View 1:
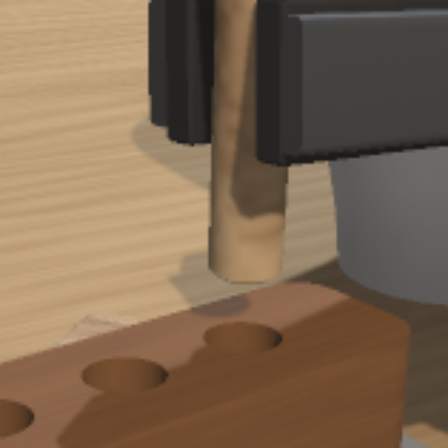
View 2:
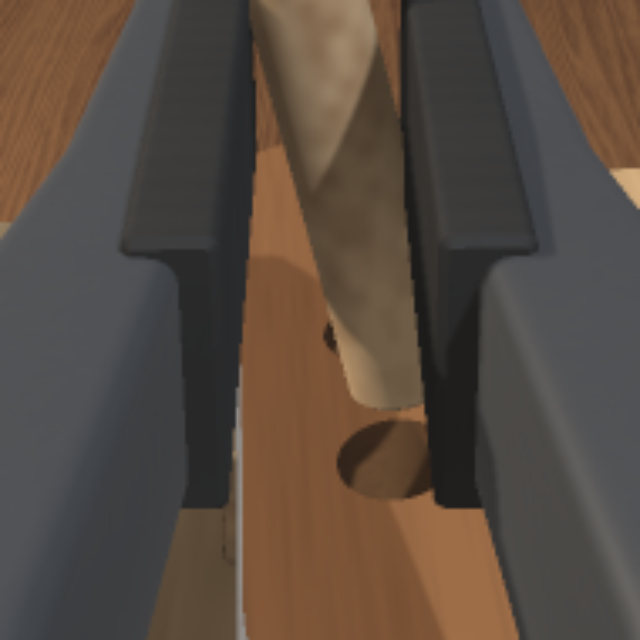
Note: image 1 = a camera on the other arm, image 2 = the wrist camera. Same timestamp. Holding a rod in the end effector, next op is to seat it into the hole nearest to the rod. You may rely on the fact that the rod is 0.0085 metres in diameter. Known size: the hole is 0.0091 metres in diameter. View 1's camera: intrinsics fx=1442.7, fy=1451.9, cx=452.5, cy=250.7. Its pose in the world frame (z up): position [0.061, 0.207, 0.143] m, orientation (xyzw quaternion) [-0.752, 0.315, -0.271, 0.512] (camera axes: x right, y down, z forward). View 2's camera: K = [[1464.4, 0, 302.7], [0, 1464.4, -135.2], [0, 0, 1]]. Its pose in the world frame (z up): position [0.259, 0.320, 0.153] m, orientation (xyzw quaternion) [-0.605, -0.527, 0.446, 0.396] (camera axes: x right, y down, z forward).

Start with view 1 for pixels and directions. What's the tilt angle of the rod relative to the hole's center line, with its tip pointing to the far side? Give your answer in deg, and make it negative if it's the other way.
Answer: +9
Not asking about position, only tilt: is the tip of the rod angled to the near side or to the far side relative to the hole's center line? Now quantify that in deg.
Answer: far side, 9°
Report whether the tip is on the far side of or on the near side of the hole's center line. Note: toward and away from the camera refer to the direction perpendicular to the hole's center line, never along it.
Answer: far side
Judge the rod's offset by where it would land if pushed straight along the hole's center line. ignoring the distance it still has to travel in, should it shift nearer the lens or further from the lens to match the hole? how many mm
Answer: nearer the lens, 2 mm
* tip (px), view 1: (245, 267)
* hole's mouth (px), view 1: (242, 337)
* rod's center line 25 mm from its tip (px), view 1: (254, 62)
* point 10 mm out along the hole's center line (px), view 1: (246, 255)
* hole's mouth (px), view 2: (395, 458)
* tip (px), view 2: (406, 380)
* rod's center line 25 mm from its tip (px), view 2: (324, 69)
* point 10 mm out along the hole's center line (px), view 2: (381, 346)
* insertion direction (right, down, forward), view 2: [0.12, 0.95, 0.29]
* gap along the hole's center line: 8 mm
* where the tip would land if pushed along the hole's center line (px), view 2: (416, 466)
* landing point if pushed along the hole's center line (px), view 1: (242, 330)
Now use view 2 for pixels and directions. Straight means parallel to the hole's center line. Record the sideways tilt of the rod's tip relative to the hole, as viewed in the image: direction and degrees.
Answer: Right, 7°
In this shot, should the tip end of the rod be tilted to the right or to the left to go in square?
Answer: It should be tilted to the left.
